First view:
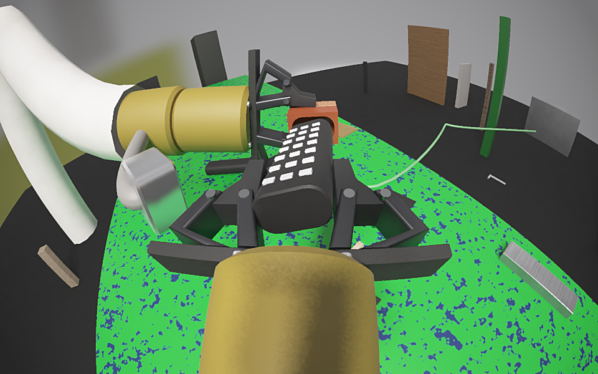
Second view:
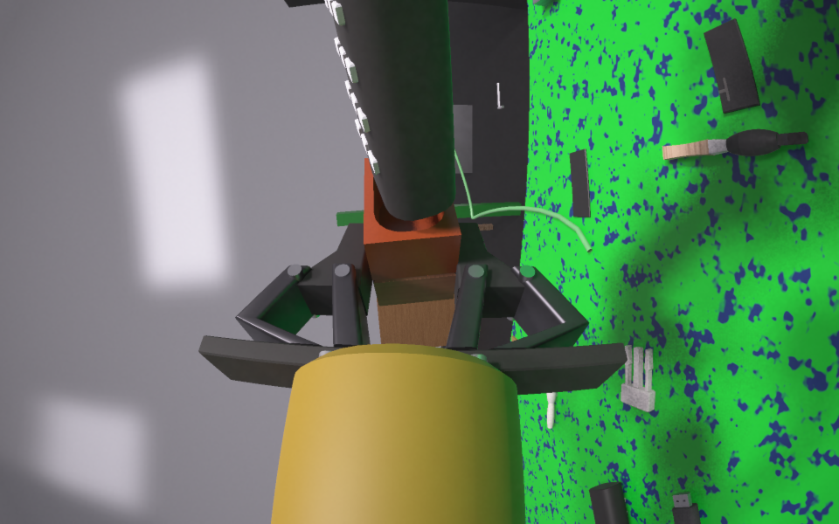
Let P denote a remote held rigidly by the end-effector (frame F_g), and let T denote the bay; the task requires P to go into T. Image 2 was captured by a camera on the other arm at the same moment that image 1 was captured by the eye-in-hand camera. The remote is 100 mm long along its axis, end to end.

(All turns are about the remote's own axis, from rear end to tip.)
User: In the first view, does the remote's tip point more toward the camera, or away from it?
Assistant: Away
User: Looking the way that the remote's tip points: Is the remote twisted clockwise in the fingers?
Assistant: No
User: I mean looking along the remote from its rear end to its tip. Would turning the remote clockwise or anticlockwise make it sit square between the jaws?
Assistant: Clockwise
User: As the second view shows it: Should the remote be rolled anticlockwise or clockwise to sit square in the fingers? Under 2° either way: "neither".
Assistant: Clockwise
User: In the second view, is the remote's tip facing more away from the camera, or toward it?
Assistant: Away
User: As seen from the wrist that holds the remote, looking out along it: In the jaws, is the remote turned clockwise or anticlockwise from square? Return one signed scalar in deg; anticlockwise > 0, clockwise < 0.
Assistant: 16
